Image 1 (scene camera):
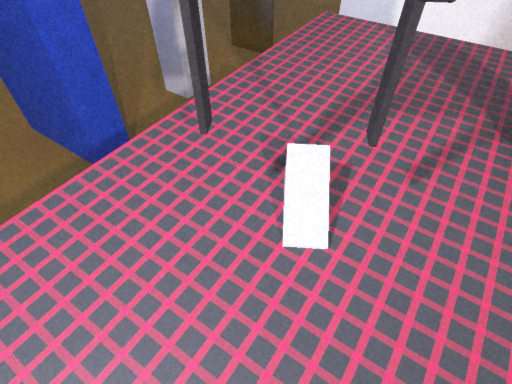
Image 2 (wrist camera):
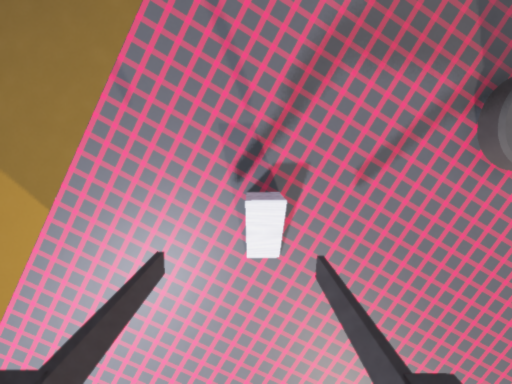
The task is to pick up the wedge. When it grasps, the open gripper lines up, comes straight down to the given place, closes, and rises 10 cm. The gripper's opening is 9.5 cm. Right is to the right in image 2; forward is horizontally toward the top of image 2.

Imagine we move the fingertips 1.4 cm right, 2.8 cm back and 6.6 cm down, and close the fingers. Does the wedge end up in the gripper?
No.
